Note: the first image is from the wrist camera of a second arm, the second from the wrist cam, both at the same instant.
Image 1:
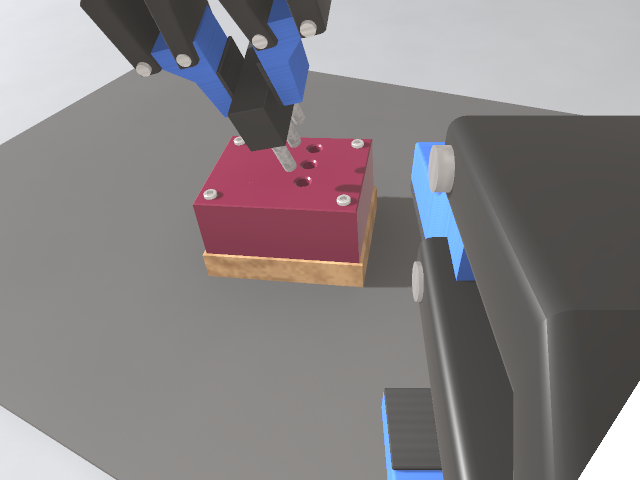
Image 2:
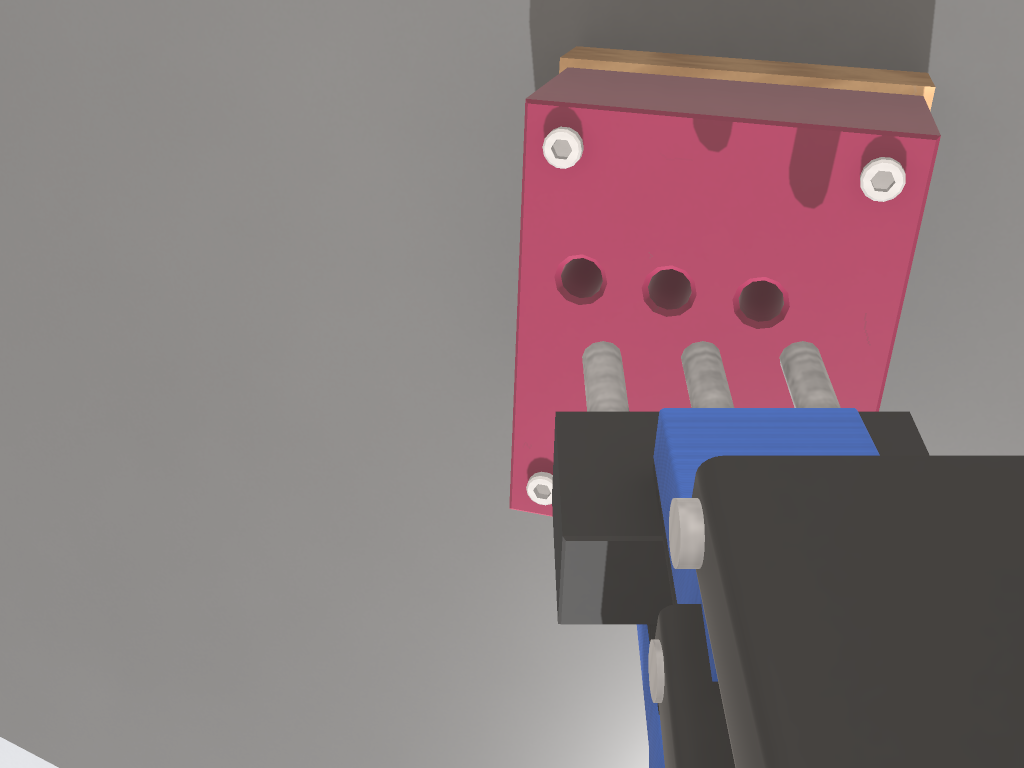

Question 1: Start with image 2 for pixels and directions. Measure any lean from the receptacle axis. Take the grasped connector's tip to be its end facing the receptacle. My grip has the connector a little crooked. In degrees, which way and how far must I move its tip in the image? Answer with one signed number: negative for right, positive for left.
-18°
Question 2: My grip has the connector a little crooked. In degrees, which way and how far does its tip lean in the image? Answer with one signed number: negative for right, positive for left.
18°
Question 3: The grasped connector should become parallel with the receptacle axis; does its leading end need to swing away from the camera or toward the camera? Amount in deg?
away, 11°
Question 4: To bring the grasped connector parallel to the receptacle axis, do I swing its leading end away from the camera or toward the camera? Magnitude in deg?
away, 11°
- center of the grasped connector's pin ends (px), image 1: (295, 142)
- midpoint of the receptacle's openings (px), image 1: (308, 164)
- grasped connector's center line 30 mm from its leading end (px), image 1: (262, 83)
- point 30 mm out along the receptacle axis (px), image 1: (301, 95)
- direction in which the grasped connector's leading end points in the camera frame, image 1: [0.35, 0.55, 0.76]
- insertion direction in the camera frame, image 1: [0.08, 0.76, 0.64]
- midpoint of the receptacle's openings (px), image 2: (669, 291)
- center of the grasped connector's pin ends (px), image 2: (700, 356)
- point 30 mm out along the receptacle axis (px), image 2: (632, 388)
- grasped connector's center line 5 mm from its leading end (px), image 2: (706, 383)
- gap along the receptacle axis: 13.4 mm
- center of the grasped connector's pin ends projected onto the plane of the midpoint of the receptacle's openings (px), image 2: (711, 316)
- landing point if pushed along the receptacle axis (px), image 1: (299, 172)
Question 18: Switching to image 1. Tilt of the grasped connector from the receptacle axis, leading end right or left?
right
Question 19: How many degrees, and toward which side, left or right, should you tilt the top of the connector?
17 degrees, right
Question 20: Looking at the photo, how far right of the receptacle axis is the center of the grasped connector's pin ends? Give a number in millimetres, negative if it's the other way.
-4.2
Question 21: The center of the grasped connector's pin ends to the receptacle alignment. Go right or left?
right
